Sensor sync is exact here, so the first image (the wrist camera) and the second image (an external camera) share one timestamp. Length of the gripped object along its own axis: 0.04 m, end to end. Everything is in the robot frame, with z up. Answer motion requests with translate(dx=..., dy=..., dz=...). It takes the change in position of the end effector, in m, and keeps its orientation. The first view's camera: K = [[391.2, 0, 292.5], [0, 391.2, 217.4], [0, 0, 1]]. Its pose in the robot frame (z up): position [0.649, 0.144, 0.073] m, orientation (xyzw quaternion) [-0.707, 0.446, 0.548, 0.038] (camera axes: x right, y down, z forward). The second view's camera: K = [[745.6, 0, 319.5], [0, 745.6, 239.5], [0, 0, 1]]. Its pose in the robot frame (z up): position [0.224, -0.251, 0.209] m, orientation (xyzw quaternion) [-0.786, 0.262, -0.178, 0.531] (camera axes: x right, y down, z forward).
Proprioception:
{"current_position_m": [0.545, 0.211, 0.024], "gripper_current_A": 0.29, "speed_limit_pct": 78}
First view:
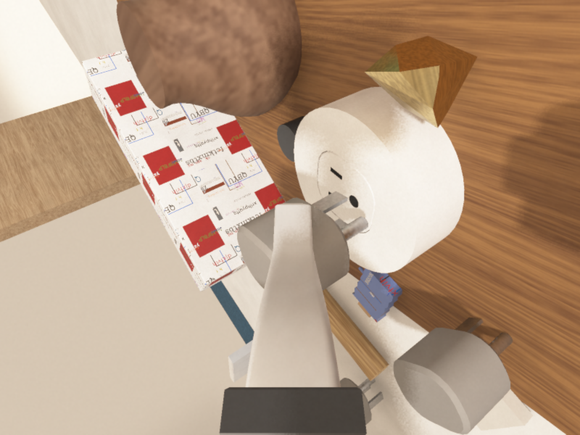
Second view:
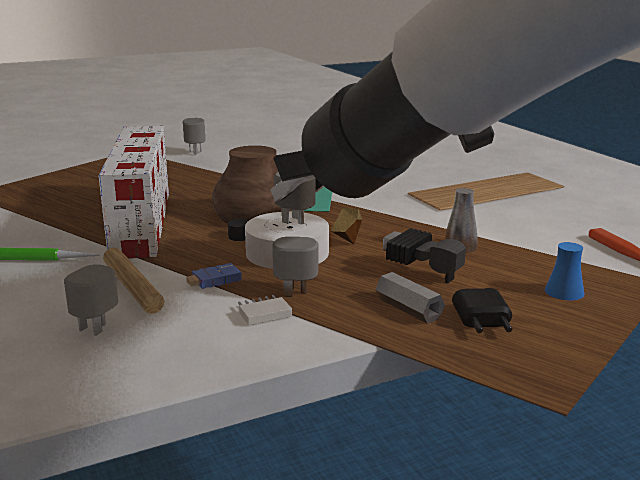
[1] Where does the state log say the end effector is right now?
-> [0.545, 0.211, 0.024]
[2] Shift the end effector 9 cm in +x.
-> translate(dx=0.090, dy=0.000, dz=0.000)
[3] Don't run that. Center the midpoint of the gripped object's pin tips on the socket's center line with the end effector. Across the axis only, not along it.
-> translate(dx=-0.001, dy=0.012, dz=0.000)
